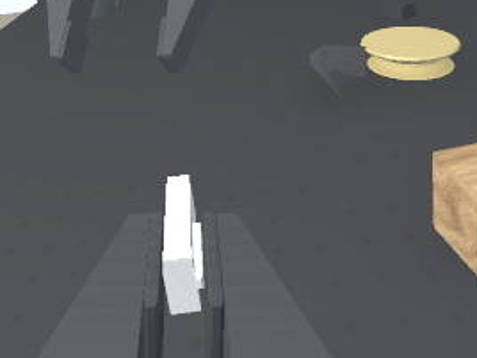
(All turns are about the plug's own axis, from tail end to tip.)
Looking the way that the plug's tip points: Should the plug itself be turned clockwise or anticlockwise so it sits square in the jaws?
clockwise
